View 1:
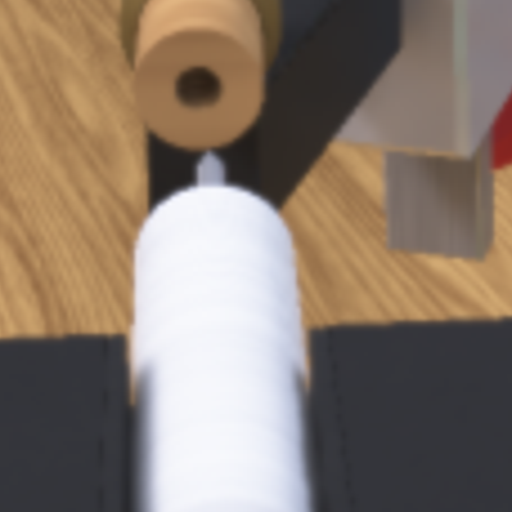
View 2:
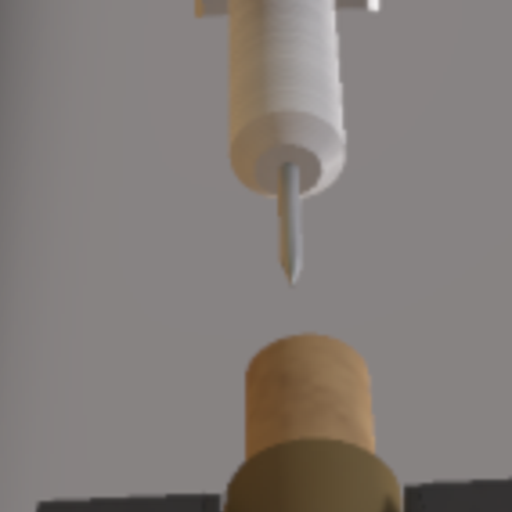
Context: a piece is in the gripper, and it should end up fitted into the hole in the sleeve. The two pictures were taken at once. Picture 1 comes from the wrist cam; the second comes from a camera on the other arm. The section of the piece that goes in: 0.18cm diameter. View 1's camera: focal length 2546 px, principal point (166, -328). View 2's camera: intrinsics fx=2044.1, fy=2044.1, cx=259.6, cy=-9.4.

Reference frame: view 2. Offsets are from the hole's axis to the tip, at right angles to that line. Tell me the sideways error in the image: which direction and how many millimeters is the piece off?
Left, 0.7 mm
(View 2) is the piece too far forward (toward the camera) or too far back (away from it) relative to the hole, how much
too far forward, 0.8 mm
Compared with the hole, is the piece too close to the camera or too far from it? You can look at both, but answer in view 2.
Too close
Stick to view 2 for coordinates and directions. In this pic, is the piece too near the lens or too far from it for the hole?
Too near
